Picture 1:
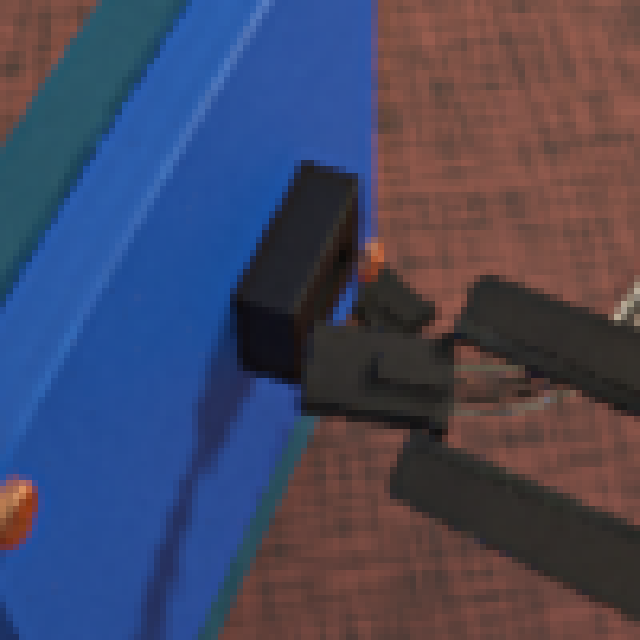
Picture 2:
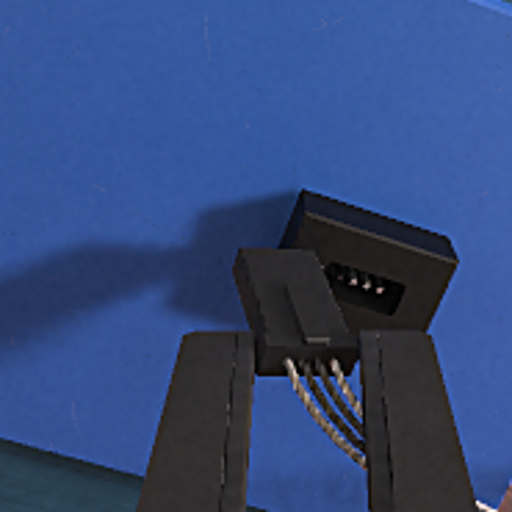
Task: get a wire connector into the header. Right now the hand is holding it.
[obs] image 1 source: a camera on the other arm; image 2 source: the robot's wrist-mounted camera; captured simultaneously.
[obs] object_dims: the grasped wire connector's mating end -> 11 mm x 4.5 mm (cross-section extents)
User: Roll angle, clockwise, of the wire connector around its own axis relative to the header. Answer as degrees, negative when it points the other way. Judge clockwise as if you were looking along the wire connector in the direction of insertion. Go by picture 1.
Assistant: -7
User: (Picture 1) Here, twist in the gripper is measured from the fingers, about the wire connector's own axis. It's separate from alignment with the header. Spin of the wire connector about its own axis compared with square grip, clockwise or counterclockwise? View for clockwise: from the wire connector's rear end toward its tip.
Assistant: clockwise
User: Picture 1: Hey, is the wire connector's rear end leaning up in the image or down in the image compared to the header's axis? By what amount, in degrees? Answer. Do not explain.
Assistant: up, 8 degrees
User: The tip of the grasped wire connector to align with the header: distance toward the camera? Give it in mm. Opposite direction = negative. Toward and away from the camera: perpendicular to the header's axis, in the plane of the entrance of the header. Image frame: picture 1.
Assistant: -8.2
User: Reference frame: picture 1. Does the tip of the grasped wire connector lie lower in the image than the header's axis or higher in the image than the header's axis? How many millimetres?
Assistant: lower, 11.0 mm
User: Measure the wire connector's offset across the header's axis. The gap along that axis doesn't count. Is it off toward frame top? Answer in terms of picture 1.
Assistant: No
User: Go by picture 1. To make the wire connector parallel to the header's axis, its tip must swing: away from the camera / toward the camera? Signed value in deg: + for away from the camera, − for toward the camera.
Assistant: +18
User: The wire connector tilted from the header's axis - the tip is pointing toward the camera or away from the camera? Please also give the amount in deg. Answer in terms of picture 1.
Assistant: toward, 18 degrees
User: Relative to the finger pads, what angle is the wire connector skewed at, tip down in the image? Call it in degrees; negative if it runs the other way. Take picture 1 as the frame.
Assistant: +16
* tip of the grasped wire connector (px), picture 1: (304, 366)
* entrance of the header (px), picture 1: (330, 282)
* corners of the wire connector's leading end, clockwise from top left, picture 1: (311, 318), (301, 400), (297, 414), (306, 334)
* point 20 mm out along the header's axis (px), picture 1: (480, 328)
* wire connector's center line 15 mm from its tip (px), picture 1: (424, 384)
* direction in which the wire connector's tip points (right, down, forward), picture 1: [-0.98, -0.14, -0.14]
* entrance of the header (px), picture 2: (361, 289)
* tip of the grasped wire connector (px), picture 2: (273, 260)
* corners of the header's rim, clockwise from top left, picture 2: (329, 260), (407, 285), (393, 317), (315, 292)
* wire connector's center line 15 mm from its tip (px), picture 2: (302, 341)
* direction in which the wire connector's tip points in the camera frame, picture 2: [-0.27, -0.53, 0.80]
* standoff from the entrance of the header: 1.9 mm
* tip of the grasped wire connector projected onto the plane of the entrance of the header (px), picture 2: (272, 253)
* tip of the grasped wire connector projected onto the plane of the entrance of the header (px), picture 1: (289, 362)
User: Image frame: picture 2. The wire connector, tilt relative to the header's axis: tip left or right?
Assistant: left
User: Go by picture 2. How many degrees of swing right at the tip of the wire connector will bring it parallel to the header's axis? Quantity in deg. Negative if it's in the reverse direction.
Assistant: +9
